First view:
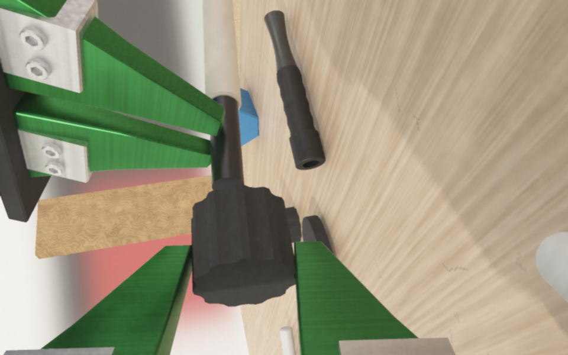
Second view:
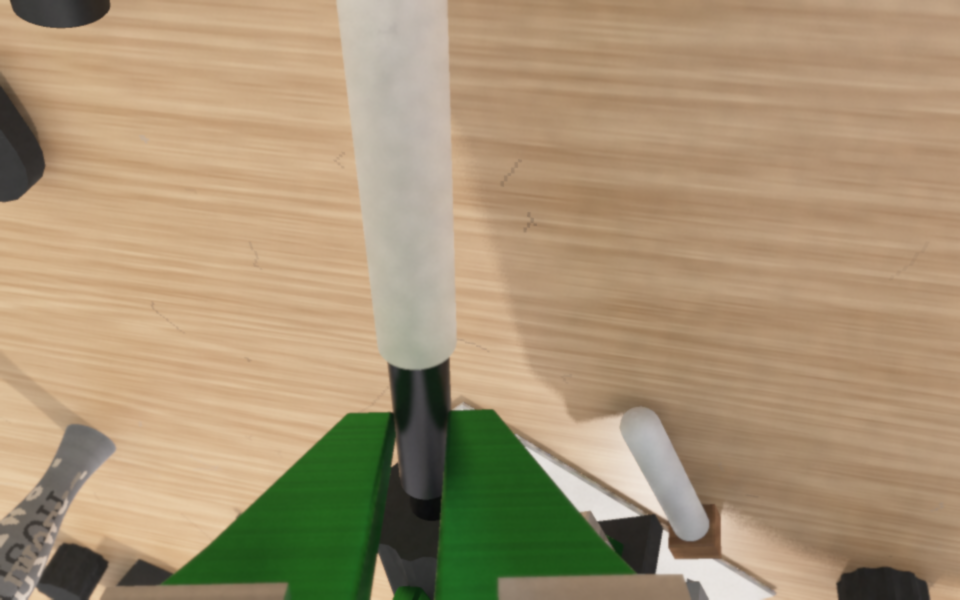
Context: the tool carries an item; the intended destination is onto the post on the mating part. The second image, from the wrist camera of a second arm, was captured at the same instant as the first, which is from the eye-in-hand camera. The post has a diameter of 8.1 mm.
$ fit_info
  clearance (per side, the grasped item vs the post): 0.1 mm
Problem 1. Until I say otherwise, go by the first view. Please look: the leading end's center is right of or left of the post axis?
Right
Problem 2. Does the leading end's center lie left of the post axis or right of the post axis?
Right
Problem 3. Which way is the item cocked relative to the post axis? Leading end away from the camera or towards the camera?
Away
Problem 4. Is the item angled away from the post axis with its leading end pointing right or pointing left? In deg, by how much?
1° left
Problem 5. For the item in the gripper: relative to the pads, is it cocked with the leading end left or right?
Left
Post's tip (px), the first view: [228, 186]
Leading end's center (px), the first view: [239, 213]
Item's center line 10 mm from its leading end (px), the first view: [242, 250]
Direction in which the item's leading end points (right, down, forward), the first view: [-0.15, -0.77, 0.62]
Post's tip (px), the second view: [427, 476]
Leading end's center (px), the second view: [435, 498]
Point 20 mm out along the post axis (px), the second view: [432, 552]
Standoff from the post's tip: 8.1 mm
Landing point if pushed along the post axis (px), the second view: [433, 465]
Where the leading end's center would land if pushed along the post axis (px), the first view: [237, 185]
